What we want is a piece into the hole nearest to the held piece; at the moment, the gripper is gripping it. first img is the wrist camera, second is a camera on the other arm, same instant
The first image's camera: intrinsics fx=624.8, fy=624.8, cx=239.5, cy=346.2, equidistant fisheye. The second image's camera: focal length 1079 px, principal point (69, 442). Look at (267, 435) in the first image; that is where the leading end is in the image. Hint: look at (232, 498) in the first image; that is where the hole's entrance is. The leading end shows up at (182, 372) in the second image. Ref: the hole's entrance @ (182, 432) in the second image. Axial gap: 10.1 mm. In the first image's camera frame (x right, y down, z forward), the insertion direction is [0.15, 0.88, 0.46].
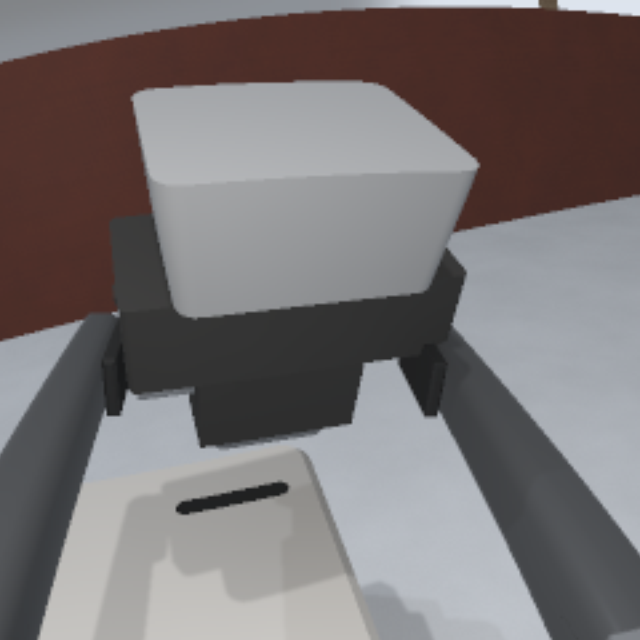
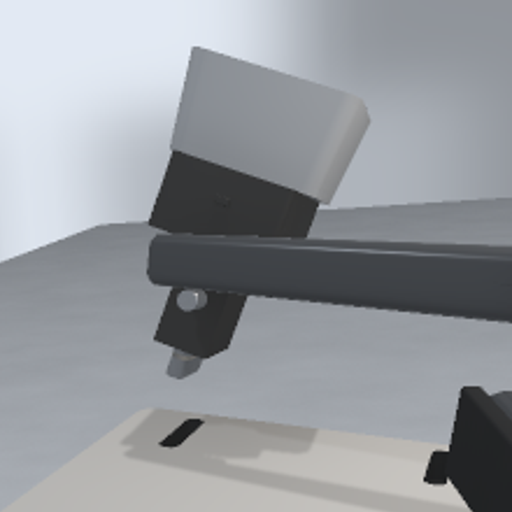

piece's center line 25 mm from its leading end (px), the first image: (276, 328)
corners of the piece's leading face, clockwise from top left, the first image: (213, 437), (316, 421), (321, 433), (216, 450)
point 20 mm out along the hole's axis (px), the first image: (213, 409)
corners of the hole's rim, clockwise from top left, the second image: (156, 445), (188, 418), (206, 420), (176, 448)
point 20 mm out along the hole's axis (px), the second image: (187, 333)
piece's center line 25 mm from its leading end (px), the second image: (225, 254)
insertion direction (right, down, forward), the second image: [-0.02, 0.95, 0.30]
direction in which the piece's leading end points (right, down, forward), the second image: [-0.31, 0.91, 0.26]
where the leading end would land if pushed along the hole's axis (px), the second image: (180, 419)
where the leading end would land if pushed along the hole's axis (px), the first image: (274, 478)
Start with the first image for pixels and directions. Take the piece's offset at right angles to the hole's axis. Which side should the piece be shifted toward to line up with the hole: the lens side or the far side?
the lens side
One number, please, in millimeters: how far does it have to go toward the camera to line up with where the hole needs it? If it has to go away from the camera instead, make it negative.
+4 mm
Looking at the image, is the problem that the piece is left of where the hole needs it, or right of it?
It's right of it.
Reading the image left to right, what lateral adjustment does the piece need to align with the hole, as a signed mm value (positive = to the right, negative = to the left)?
-8 mm
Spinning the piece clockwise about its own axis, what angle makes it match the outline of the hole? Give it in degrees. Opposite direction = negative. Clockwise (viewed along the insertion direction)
4
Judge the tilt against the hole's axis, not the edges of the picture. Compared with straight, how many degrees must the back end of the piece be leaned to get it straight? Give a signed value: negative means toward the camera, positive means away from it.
+15°
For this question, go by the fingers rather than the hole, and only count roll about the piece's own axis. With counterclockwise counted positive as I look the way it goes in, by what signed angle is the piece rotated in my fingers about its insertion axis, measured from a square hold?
12°
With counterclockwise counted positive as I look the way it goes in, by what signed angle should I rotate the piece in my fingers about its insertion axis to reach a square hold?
-12°
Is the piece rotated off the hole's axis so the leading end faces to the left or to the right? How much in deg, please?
8° left
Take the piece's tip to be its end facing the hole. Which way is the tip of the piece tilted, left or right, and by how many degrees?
Left, 8 degrees
